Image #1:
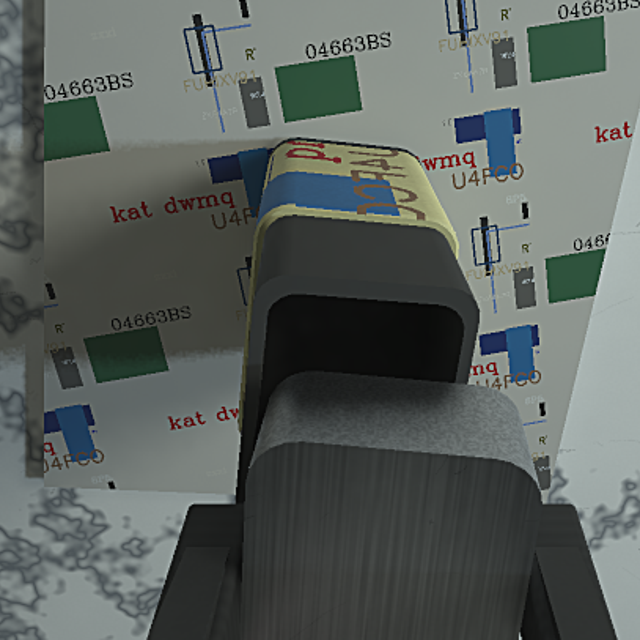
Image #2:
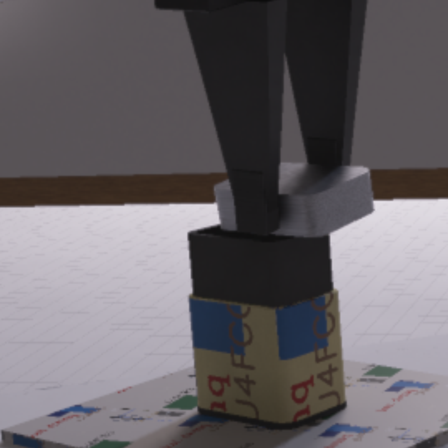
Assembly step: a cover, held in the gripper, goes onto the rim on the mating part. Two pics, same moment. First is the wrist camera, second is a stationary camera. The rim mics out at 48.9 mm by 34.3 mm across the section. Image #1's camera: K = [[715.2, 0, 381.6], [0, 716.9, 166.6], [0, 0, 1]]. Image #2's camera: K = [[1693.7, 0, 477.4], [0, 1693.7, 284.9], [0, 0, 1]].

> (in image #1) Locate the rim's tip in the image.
(353, 423)
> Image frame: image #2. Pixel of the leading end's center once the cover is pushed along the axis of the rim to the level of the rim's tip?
(298, 229)
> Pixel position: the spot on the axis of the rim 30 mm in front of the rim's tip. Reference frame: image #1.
(367, 584)
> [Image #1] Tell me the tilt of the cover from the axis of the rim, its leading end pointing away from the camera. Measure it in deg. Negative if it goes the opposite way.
+1
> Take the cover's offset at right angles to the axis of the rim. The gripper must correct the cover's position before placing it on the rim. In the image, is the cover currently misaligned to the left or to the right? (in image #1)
To the right
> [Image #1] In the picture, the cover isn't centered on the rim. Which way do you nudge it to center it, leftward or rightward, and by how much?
Leftward, 3.1 mm
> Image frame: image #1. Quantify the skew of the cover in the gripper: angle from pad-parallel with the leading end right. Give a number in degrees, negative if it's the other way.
+1
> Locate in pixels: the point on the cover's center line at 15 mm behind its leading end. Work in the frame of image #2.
(291, 181)
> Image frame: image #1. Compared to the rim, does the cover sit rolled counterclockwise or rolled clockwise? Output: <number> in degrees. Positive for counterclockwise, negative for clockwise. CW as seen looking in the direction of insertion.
+3
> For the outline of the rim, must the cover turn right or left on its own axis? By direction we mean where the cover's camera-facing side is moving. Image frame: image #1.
Right
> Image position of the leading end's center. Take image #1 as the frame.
(383, 523)
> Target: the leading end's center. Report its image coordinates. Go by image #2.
(297, 219)
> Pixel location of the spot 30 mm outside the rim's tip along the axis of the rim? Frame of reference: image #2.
(251, 153)
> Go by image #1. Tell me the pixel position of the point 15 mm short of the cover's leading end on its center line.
(381, 605)
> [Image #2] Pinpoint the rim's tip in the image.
(258, 229)
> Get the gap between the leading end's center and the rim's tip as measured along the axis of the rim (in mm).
4.1 mm
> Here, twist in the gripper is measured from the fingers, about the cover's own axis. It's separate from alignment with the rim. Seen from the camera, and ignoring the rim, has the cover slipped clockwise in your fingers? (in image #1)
Yes
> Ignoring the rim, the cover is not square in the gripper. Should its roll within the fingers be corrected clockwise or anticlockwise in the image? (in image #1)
Anticlockwise
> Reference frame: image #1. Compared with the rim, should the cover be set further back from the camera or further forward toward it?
Further forward
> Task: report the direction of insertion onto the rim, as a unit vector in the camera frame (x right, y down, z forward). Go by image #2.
[0.05, 0.97, 0.22]
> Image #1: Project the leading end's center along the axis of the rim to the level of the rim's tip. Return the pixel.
(381, 504)
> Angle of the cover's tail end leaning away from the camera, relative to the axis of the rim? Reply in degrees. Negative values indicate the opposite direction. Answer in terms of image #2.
-5
